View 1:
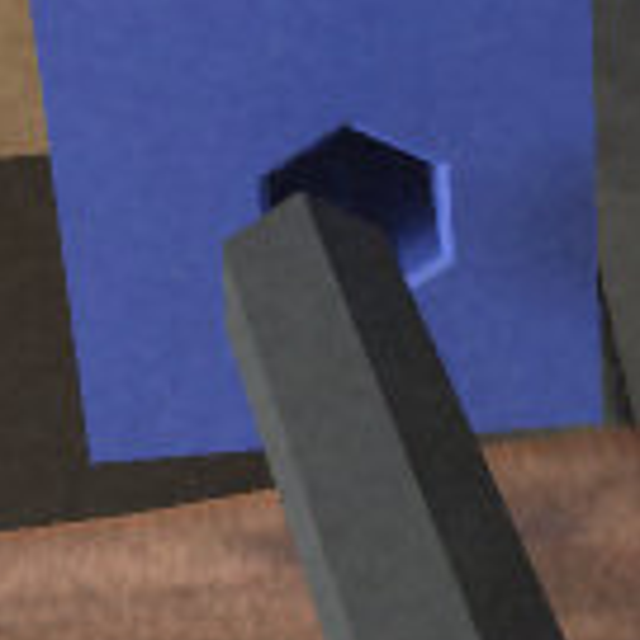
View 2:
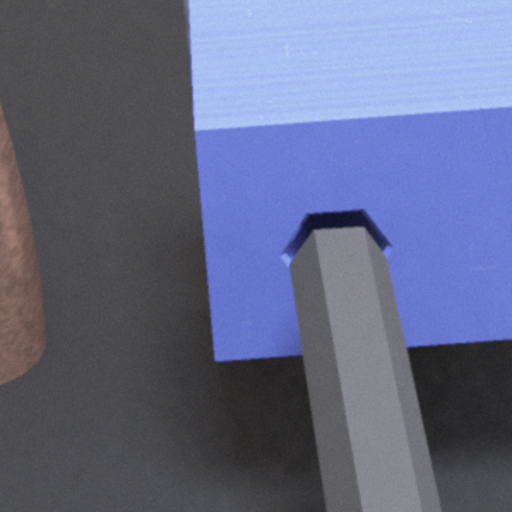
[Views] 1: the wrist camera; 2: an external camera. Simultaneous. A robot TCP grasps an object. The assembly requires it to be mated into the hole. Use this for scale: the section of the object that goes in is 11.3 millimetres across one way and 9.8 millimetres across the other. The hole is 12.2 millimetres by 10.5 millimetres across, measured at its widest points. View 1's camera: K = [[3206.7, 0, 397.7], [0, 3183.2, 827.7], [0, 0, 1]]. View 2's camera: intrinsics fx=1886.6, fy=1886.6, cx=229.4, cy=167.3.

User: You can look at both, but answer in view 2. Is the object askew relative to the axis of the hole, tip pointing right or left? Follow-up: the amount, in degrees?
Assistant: 1° left

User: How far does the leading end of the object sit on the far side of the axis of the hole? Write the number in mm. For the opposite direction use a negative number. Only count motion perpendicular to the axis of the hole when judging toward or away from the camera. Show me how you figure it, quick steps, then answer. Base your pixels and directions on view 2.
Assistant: View 2: tip at x=337, y=256, hole at x=336, y=252
View 1: tip at x=302, y=274, hole at x=356, y=221
Let g be the gap along the axis, d the offset away from view 2's camera, and s the offset to the right in view 2
s ≈ -0.1 mm
In view 2 it looks 0.5 mm out along the axis: 0.57 g + 0.82 d = 0.5
In view 1 it looks -3.6 mm across the axis (right is positive): 1.0 d - 0.05 s = -3.6
Solving: g = 6.1 mm, d = -3.6 mm
Final answer: -3.6

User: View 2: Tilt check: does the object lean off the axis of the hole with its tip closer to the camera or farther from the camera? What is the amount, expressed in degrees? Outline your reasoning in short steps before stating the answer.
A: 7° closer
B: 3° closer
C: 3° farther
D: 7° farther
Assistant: Tip at x=337, y=256
30 mm back along its center line: x=372, y=449
If it were straight, that would be at x=362, y=425
The difference has a component of 27.2 px farther from the camera
At about 7.51 px/mm, that's 27.2 / 7.51 = 3.6 mm
Its rear end leans asin(3.6 / 30) = 7° that way, so its tip points closer to the camera
Final answer: A

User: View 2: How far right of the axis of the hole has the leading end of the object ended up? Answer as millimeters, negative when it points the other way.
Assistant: -0.1
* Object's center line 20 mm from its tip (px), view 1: x=356, y=417
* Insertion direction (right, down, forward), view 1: [-0.06, -0.58, 0.81]
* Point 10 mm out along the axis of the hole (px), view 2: x=344, y=301
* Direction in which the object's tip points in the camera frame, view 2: [-0.08, -0.62, 0.78]
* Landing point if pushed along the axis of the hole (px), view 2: x=332, y=227
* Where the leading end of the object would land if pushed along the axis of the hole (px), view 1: x=299, y=231
